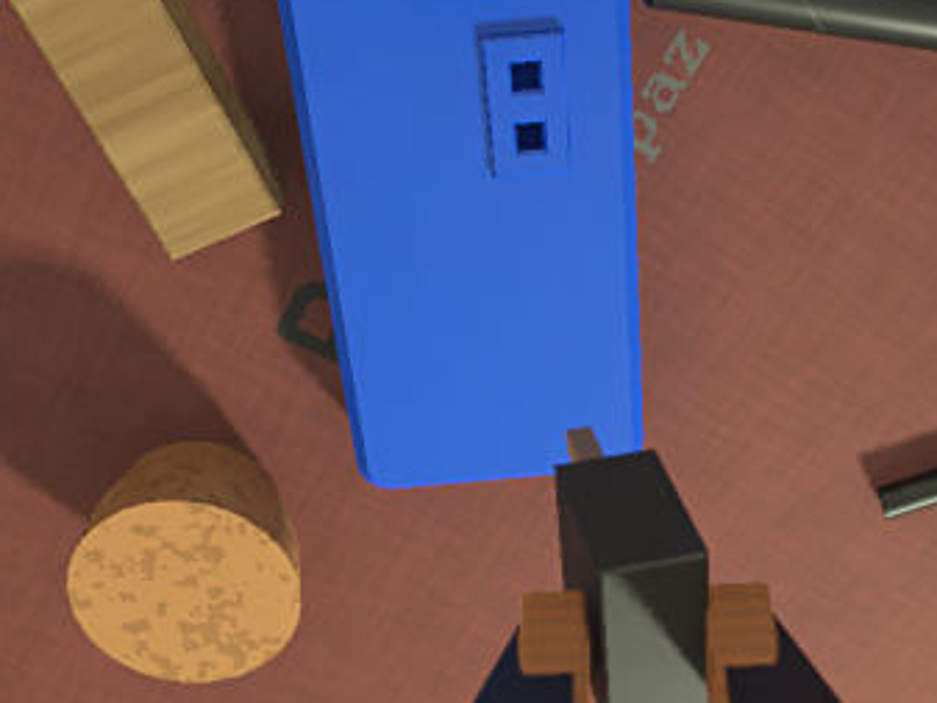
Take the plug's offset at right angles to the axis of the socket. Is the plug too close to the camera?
No.

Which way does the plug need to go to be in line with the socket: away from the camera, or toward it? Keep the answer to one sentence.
It needs to go toward the camera.

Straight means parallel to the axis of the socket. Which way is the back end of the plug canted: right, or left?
It's canted right.

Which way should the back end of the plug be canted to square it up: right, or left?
It should be canted left.

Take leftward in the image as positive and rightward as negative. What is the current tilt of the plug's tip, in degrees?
8.7°
